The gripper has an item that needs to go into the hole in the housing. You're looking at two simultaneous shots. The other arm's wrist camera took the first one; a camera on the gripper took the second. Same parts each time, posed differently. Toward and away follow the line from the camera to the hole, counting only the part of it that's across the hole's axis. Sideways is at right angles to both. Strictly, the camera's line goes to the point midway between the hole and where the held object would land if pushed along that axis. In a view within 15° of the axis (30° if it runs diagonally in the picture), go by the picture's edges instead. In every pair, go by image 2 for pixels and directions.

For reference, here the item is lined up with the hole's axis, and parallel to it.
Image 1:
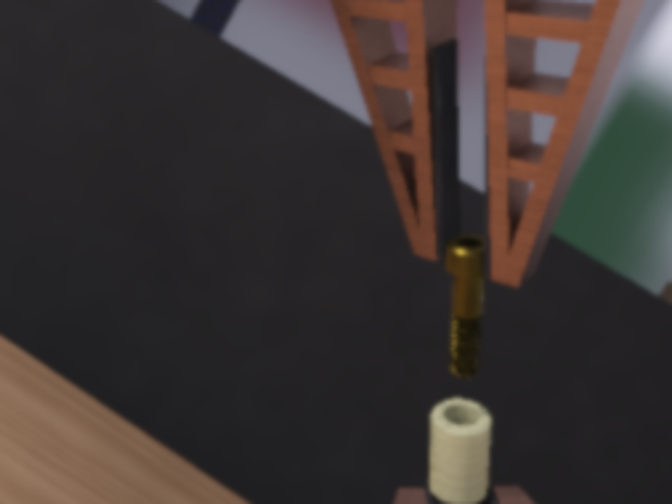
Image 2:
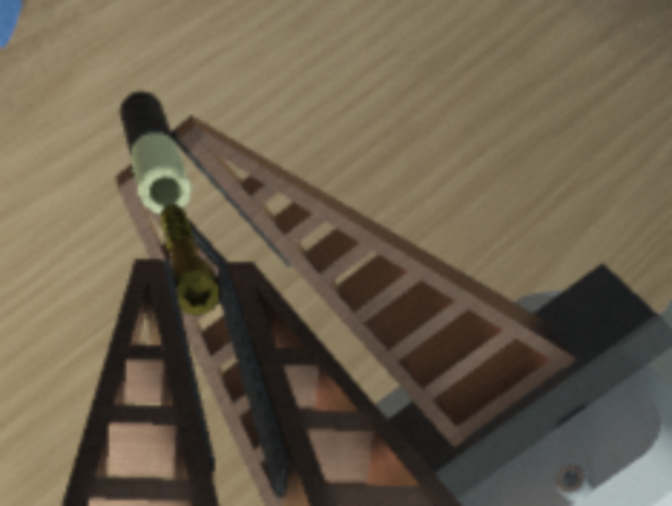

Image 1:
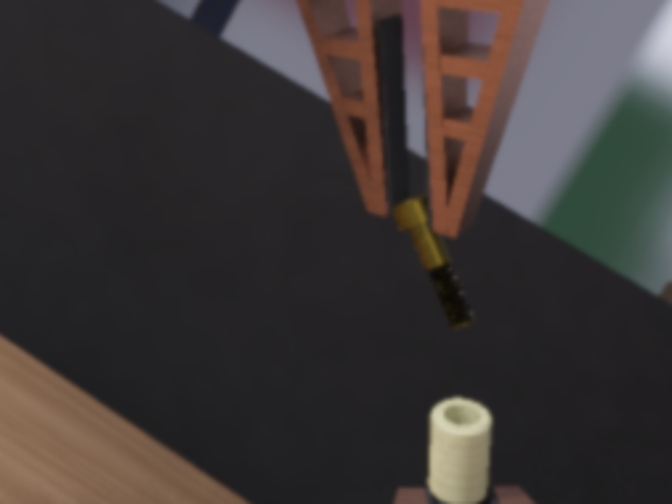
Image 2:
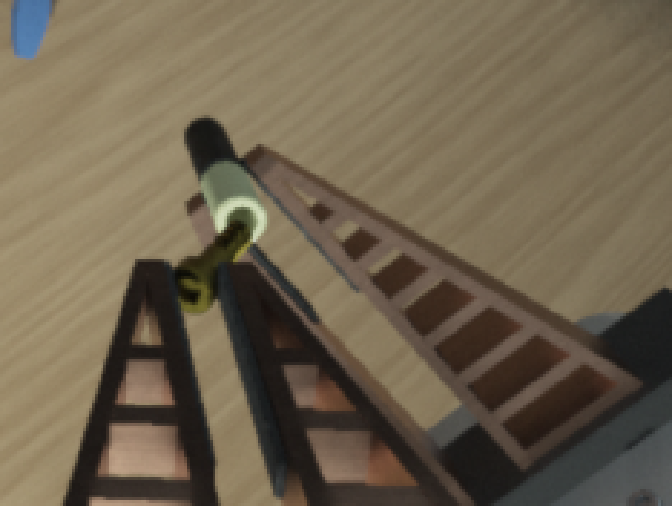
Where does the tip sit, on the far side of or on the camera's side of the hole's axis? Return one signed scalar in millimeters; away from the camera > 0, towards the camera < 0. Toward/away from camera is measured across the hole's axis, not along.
-5.3

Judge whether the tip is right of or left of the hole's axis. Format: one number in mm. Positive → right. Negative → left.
-1.0

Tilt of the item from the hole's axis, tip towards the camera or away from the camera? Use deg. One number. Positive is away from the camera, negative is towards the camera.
18
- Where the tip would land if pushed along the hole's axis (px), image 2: (223, 194)

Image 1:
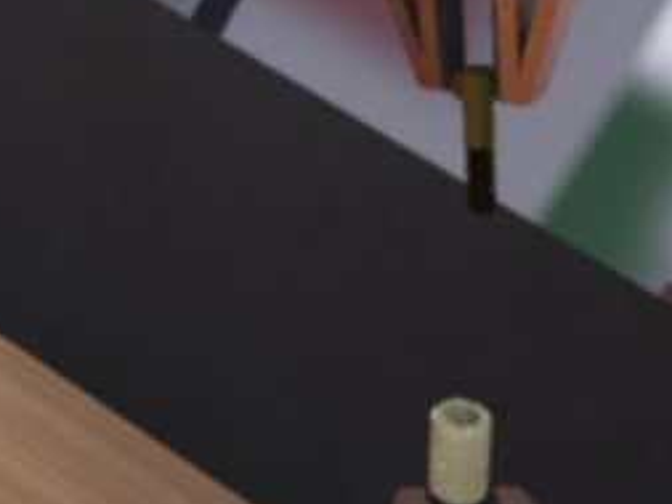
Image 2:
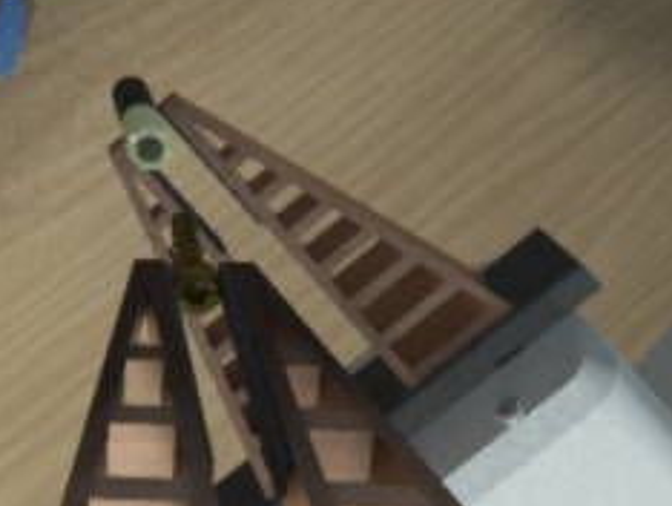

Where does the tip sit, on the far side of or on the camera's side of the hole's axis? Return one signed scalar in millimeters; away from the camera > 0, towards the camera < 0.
-0.9

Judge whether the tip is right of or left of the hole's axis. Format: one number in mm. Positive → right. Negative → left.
1.0

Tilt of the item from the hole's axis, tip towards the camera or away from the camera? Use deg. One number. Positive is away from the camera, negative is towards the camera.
2
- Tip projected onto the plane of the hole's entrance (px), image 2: (154, 143)

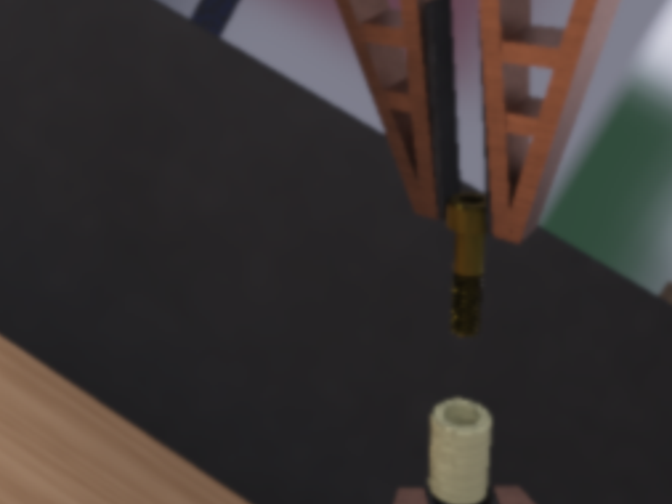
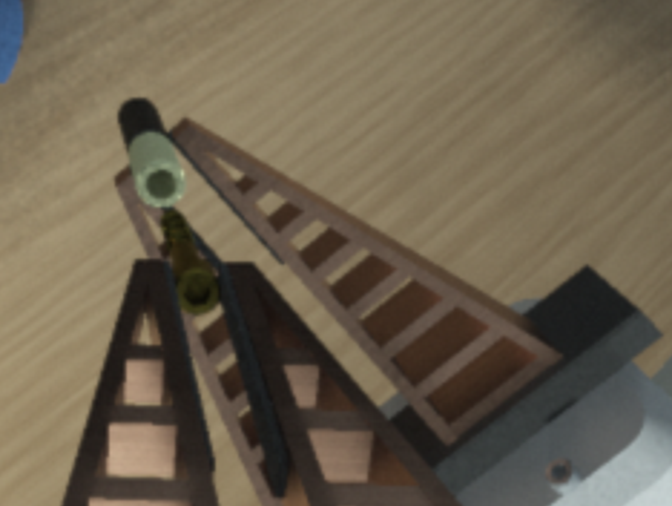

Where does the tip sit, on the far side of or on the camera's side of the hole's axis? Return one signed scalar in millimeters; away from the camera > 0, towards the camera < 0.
-0.3

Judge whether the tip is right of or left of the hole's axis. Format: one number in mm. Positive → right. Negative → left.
-0.2

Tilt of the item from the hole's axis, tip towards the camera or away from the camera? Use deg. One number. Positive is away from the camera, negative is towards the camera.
0
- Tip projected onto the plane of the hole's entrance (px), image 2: (159, 183)

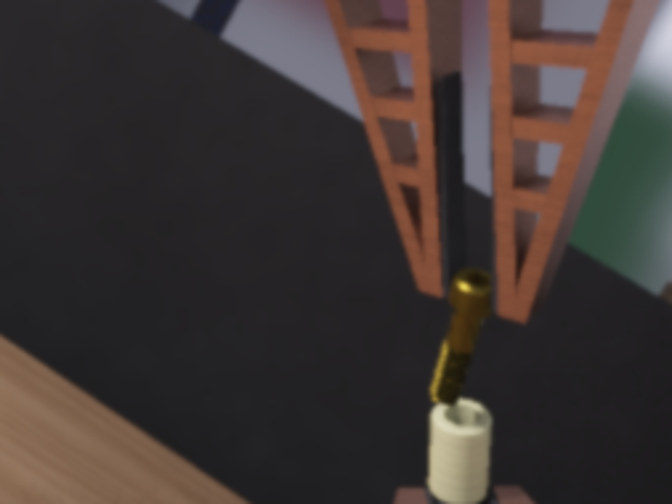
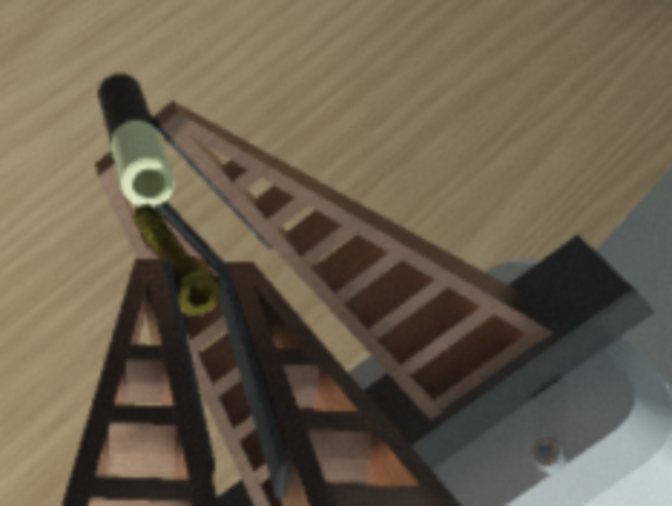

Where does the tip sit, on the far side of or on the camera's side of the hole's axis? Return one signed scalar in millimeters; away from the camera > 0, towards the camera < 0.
2.3

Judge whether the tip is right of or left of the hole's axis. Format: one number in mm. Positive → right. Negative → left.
-1.9
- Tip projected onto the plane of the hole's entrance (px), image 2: (140, 200)
